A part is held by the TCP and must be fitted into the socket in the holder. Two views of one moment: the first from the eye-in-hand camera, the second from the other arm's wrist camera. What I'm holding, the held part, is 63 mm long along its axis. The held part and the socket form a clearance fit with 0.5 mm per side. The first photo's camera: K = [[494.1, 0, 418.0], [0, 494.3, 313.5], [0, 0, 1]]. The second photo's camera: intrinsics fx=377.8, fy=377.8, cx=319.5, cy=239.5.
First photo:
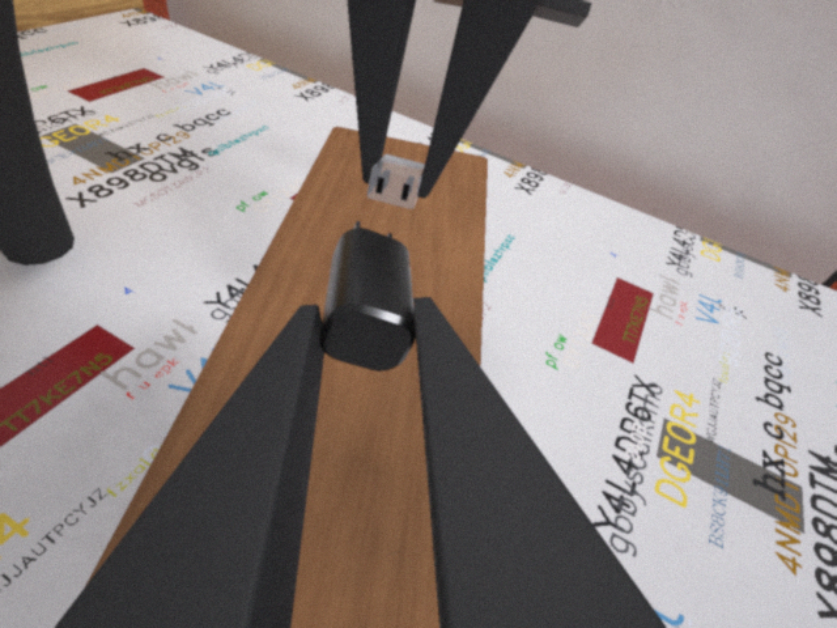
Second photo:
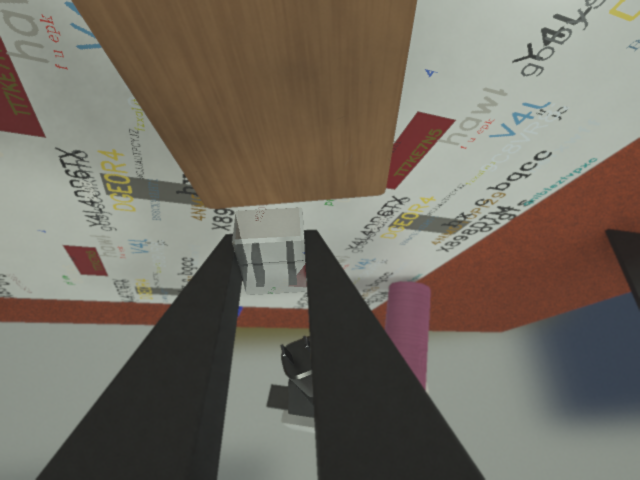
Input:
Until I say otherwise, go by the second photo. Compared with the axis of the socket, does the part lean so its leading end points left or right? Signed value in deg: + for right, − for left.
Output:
-13
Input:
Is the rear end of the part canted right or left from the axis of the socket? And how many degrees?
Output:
13° right
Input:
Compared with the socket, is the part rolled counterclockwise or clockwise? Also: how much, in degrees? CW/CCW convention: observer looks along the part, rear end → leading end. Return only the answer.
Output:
13° clockwise
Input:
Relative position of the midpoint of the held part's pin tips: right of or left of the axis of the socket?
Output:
Right
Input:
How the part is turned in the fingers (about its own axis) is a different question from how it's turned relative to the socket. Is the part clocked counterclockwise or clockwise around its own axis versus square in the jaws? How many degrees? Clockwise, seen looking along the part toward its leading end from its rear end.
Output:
27° clockwise
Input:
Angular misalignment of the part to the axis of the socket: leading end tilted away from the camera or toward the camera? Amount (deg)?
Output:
4° toward
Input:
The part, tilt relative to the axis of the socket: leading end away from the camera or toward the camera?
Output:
Toward
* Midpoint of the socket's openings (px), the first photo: [392, 189]
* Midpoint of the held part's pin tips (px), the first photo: [371, 233]
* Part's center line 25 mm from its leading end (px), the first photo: [370, 268]
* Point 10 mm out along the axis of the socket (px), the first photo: [388, 194]
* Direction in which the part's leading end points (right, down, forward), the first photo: [-0.06, -0.60, 0.79]
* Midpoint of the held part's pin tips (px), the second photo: [293, 345]
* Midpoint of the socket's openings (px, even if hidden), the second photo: [276, 277]
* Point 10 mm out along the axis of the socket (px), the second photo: [278, 291]
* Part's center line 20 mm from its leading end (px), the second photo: [303, 357]
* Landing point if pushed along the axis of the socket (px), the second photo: [285, 277]
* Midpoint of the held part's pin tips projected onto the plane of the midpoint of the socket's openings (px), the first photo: [399, 190]
